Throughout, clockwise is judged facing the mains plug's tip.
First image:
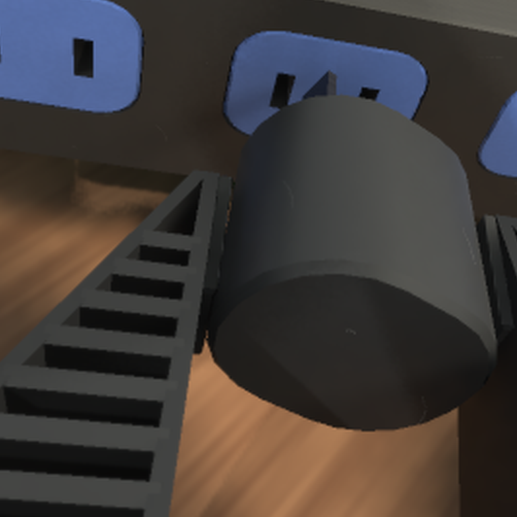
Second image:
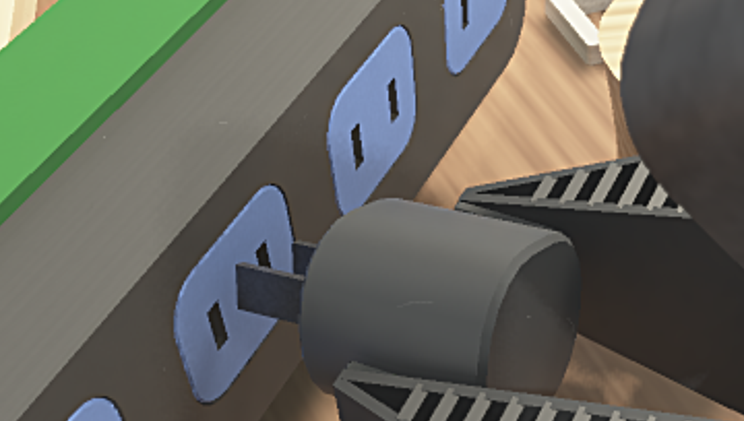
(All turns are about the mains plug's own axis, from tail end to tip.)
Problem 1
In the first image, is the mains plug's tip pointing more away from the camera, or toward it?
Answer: away
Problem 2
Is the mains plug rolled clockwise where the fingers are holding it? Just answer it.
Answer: no
